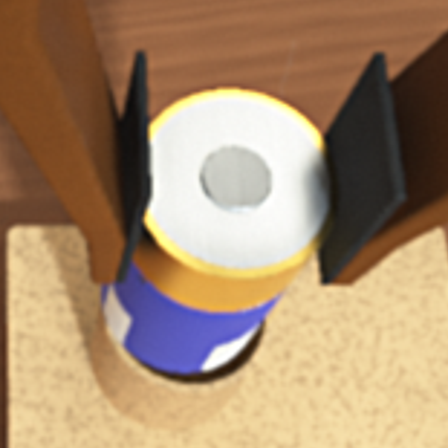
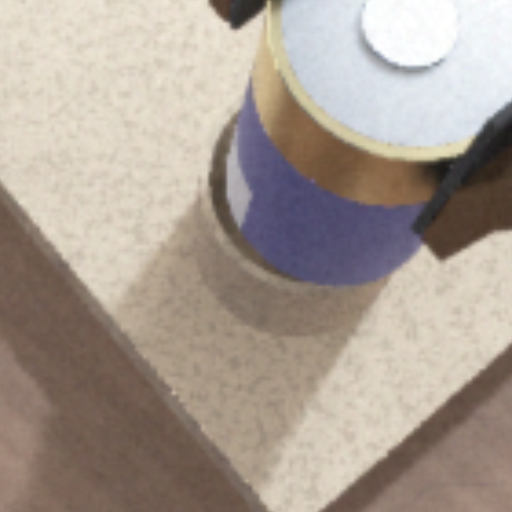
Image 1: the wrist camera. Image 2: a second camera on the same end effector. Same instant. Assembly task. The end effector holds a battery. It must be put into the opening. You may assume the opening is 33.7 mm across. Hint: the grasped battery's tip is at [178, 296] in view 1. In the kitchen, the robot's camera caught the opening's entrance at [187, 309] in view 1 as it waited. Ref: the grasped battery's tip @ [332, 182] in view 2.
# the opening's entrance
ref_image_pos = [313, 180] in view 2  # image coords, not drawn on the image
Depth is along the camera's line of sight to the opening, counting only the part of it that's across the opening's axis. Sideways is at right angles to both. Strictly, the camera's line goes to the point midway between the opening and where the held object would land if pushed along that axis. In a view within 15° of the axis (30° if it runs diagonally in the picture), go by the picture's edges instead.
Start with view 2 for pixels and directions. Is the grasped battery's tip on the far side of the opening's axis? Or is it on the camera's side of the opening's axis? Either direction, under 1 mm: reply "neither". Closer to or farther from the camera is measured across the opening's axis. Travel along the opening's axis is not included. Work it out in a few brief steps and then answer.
View 2: lower end at [332, 182], opening at [313, 180]
View 1: lower end at [178, 296], opening at [187, 309]
Let g be the gap along the axis, d the offset away from view 2's camera, and s the offset to the right in view 2
s ≈ 2.7 mm
In view 2 it looks 0.8 mm out along the axis: 0.3 g + 0.95 d - 0.02 s = 0.8
In view 1 it looks 1.6 mm out along the axis: 0.36 g - 0.53 d - 0.77 s = 1.6
Solving: g = 7.9 mm, d = -1.6 mm
Answer: camera's side
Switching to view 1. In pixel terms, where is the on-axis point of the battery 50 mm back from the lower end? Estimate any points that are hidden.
[222, 206]
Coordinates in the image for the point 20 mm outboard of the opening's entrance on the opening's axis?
[203, 276]
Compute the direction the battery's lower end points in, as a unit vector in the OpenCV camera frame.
[0.02, 0.39, 0.92]
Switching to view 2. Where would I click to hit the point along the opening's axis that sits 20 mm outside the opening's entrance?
[328, 142]
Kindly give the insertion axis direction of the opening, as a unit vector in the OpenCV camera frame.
[0.05, 0.37, 0.93]
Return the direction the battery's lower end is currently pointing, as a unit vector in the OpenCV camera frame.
[0.02, 0.39, 0.92]
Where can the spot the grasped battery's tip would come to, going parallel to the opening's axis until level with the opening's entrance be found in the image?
[326, 196]
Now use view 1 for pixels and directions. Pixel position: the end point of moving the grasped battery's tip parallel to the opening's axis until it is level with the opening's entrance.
[173, 308]
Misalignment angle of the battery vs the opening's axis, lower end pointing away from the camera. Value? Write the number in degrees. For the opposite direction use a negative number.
2
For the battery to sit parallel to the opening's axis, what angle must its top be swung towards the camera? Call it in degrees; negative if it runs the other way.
-2
